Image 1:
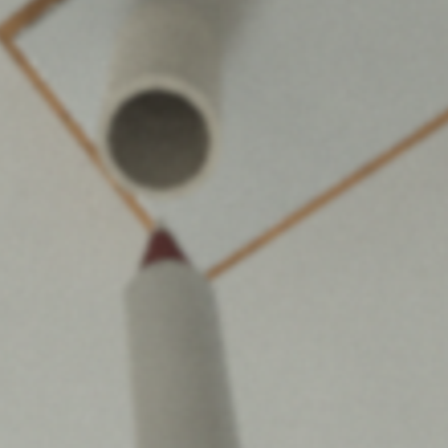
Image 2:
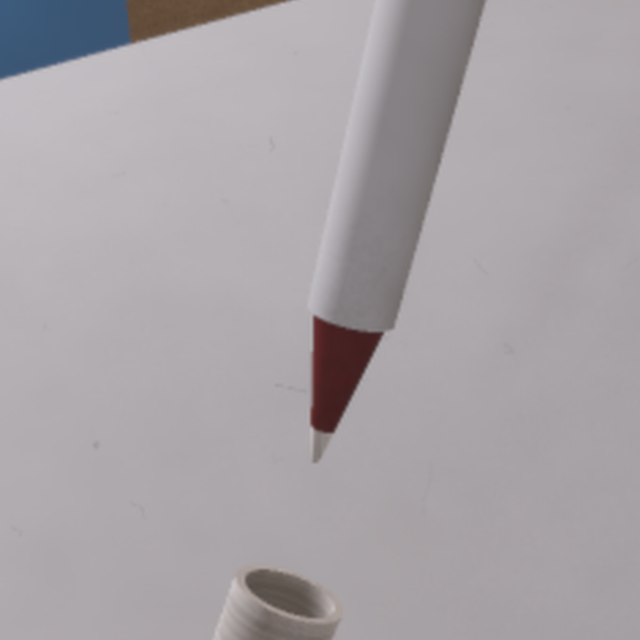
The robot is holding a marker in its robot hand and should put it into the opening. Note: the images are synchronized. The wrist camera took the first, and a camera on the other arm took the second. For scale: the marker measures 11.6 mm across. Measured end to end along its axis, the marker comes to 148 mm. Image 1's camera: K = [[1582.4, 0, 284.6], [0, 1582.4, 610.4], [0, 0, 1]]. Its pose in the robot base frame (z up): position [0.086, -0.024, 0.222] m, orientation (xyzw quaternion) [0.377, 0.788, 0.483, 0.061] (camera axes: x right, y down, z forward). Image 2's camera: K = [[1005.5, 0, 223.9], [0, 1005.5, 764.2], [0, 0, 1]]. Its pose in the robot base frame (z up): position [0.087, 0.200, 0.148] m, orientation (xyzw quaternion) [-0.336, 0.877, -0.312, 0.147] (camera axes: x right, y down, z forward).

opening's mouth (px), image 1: (159, 140)
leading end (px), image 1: (159, 221)
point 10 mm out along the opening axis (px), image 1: (156, 165)
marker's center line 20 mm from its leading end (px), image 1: (169, 302)
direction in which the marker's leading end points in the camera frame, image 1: [-0.12, -0.68, 0.73]
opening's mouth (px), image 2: (289, 593)
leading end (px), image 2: (314, 461)
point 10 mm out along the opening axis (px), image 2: (312, 534)
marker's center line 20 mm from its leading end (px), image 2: (350, 316)
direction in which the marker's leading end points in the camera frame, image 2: [-0.18, 0.75, 0.64]
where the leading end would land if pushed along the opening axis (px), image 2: (267, 588)
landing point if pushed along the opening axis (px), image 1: (164, 166)
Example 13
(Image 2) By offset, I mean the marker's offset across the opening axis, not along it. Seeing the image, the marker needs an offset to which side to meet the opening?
The right
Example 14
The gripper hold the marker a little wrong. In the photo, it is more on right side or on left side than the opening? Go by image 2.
Left side
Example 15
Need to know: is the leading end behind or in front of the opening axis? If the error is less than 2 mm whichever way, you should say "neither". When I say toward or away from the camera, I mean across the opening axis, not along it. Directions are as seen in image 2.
neither
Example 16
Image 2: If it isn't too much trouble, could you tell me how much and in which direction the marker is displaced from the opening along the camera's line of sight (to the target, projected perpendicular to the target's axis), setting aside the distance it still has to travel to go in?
1.5 mm toward the camera
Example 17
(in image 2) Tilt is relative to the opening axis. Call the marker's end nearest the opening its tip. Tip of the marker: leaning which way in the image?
Right
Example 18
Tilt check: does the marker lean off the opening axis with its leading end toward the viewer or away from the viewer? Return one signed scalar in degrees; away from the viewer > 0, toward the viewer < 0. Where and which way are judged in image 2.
6.9
